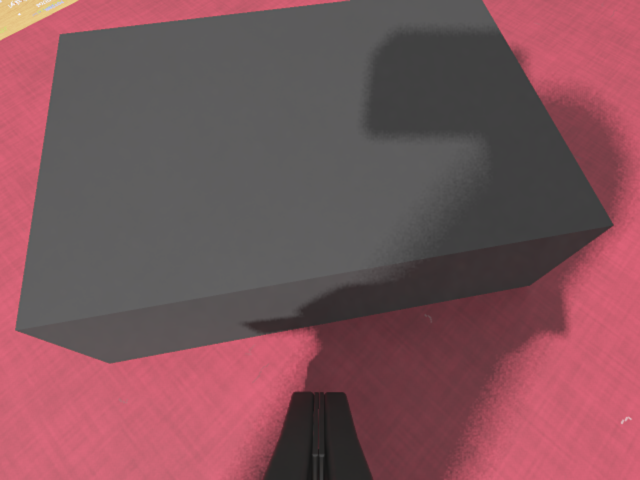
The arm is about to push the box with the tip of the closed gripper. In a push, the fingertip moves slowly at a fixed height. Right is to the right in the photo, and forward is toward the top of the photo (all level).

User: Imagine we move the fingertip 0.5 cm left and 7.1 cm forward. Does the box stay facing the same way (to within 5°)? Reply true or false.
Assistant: true
